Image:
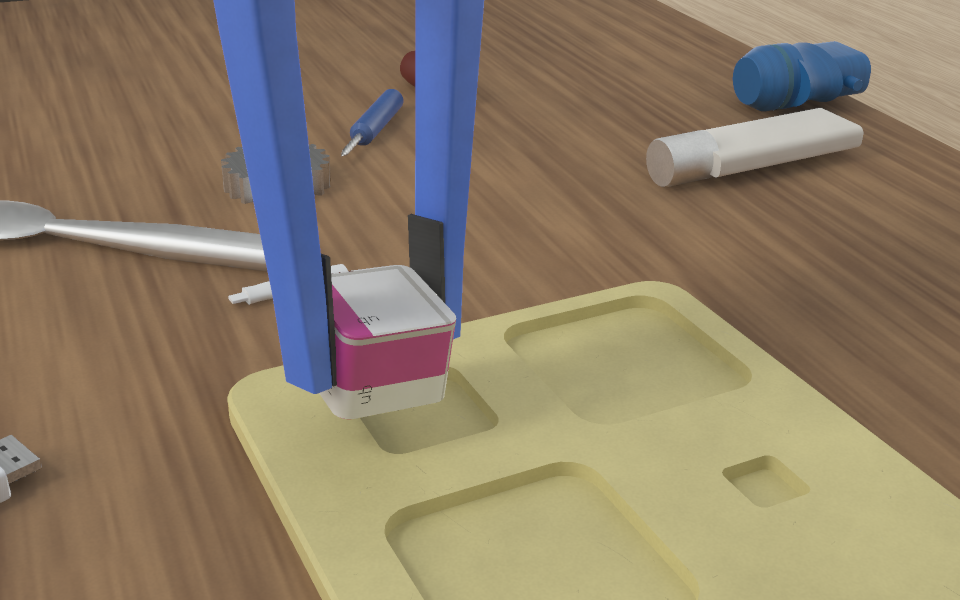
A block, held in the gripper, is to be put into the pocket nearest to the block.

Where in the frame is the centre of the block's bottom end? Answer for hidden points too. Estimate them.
(370, 378)
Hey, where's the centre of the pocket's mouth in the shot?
(421, 407)
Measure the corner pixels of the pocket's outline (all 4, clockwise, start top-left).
(340, 390), (451, 362), (506, 425), (387, 458)
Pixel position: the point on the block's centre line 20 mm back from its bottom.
(378, 309)
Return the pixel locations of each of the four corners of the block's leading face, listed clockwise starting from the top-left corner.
(292, 356), (398, 339), (449, 401), (338, 423)
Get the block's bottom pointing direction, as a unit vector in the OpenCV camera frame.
[-0.14, 0.86, 0.48]
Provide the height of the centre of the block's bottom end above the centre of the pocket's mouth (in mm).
11.8 mm
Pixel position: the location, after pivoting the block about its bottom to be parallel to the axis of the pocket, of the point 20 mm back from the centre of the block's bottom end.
(367, 309)
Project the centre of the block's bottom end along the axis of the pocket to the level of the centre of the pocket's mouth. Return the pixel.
(371, 417)
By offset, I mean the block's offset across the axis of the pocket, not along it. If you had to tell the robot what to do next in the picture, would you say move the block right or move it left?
I'd say move it right.
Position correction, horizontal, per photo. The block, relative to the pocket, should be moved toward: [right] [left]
Right
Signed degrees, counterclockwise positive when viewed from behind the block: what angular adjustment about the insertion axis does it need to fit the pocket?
-3
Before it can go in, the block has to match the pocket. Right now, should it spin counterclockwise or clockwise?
clockwise
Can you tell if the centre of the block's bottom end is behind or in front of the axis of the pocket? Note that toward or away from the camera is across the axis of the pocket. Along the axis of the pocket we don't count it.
In front
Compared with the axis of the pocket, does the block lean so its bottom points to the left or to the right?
Left
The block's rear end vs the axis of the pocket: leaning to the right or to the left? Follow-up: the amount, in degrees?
Right, 7°
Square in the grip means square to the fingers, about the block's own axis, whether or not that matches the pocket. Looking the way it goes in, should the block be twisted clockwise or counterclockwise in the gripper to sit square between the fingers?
It should be twisted counterclockwise in the gripper.
